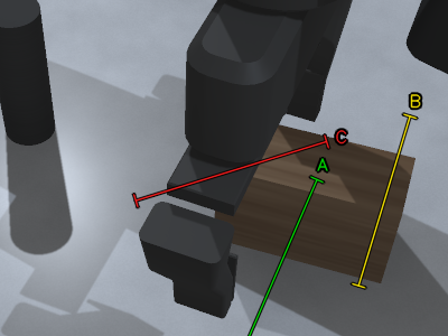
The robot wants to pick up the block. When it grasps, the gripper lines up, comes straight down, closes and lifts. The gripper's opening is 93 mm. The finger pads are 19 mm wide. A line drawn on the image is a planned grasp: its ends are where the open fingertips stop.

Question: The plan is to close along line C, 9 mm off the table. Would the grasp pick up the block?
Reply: No
